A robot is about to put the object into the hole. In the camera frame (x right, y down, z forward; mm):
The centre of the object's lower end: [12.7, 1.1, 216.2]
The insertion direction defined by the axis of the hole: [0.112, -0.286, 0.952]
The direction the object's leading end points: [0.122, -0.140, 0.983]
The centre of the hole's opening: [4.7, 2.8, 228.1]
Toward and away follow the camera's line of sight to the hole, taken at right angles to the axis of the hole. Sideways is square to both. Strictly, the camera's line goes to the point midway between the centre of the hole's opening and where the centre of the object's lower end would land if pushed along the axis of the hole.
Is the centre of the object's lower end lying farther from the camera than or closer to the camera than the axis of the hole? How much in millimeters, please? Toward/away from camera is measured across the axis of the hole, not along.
7 mm closer

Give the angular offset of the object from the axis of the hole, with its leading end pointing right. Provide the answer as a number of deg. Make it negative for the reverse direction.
2.5

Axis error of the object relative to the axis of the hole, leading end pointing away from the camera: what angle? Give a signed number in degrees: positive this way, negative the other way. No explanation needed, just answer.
8.2

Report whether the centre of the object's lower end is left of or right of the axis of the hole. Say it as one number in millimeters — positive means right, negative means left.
8
